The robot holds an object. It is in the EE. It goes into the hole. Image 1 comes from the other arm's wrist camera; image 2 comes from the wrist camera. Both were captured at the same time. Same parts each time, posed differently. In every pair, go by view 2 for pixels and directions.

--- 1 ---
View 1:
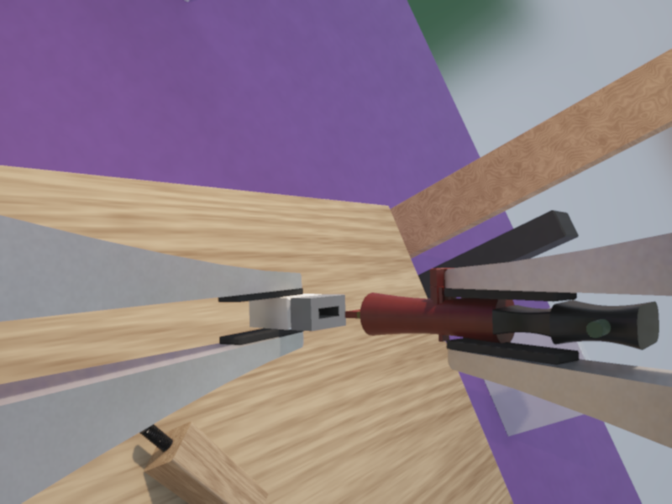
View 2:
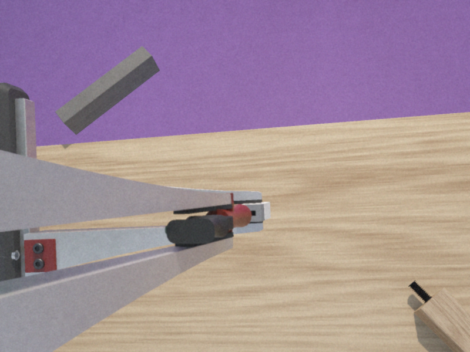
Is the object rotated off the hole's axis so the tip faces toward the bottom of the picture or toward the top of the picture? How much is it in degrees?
0°

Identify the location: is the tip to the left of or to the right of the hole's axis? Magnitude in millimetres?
0.0 mm

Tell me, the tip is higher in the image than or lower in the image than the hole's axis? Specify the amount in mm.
0.0 mm

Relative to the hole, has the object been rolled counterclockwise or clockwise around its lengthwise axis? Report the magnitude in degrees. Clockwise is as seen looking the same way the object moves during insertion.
0°
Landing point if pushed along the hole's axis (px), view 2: (247, 213)

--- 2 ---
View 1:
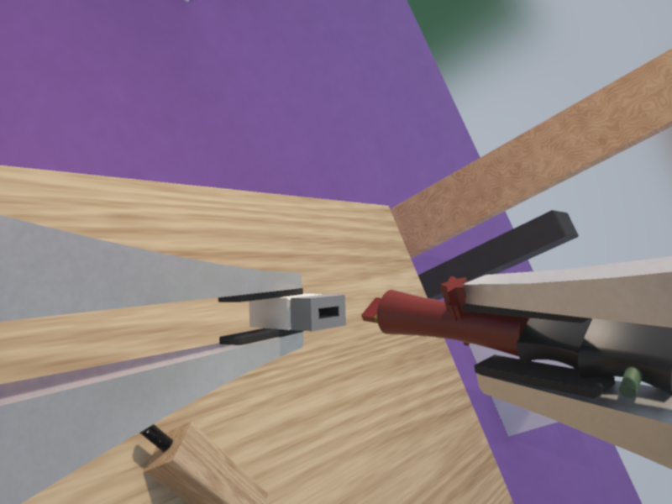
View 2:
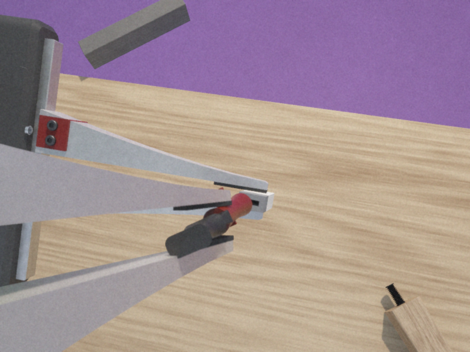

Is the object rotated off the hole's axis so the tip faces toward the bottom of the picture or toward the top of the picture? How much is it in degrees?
5° up

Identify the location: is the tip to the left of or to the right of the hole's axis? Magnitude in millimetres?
0.1 mm left

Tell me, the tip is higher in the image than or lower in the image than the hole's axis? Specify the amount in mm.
1.3 mm higher

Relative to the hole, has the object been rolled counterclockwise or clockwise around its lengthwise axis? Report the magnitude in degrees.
34° counterclockwise
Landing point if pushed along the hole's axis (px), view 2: (251, 199)

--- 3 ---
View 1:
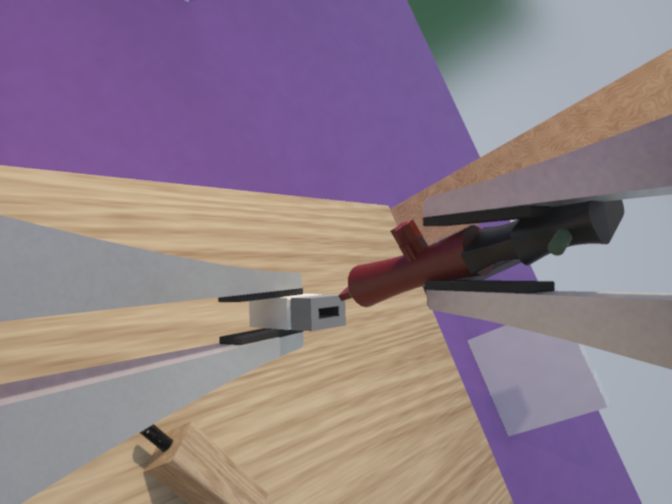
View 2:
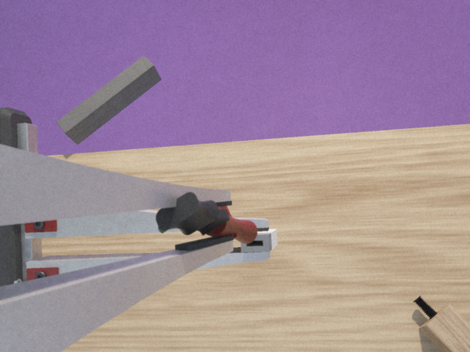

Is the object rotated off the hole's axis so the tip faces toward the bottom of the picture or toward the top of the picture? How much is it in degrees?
13° down

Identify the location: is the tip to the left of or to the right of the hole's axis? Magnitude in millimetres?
0.2 mm left

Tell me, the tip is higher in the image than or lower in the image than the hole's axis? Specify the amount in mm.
5.5 mm higher

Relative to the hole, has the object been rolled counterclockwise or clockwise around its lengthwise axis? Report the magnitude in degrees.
28° counterclockwise
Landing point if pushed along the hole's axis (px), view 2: (254, 231)
